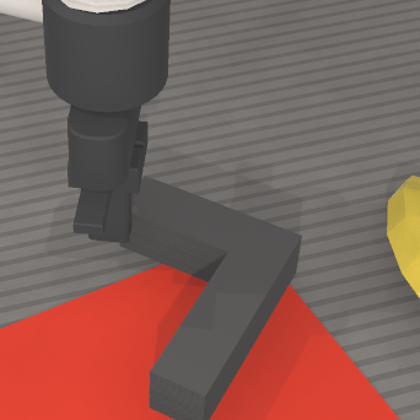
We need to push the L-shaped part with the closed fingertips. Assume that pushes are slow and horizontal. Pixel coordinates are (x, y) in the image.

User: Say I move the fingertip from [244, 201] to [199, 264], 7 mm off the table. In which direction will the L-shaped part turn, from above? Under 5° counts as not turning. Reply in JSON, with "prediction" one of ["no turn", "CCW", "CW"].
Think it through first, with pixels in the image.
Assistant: In the image, it goes mostly down.
The center of mass is at [211, 286]. Projected to the push's height, it's at [210, 295].
The push's line passes left of the center of mass.
Pushing down, left of the center of mass, turns it counterclockwise.
Answer: {"prediction": "CCW"}
